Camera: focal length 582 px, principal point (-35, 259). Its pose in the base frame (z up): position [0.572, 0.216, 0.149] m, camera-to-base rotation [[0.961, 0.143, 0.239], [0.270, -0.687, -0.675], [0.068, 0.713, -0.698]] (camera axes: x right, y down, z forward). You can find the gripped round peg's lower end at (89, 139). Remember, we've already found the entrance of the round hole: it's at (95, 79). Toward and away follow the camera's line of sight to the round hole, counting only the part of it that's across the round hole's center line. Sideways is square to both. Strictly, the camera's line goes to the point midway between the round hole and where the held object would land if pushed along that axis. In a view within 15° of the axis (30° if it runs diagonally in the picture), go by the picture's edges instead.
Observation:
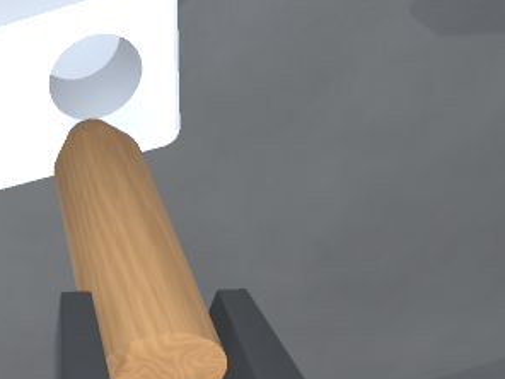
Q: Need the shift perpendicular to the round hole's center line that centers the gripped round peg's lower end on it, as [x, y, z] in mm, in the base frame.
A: [-4.6, 13.3, 0.0]

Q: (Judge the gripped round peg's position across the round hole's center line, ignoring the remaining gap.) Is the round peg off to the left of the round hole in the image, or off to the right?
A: It's off to the left.

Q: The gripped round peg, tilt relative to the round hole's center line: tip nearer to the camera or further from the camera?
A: Further

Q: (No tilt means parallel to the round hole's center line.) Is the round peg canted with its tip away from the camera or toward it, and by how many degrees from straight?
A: Tip away from the camera, 4°

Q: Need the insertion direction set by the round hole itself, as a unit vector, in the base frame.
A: [0.00, 0.00, -1.00]

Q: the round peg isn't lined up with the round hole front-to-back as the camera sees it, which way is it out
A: back, away from the camera

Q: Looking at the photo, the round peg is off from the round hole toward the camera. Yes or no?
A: No

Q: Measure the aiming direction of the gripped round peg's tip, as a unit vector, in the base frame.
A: [0.07, -0.03, -1.00]

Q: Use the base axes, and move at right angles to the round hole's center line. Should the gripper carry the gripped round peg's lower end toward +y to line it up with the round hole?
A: Yes

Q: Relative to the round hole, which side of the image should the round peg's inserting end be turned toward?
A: Left

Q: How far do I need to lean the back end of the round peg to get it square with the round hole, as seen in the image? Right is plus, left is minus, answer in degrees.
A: 2°
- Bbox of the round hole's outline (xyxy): [48, 33, 142, 119]
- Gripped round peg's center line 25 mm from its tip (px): (110, 209)
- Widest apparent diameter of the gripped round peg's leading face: 48 px
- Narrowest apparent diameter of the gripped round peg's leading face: 39 px
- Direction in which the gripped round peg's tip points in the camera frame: [0.00, -0.68, 0.73]
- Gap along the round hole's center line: 1 mm
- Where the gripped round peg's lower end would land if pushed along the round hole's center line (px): (88, 137)
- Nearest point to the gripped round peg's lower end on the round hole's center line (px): (95, 80)
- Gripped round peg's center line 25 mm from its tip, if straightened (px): (117, 214)
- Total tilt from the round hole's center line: 5 degrees
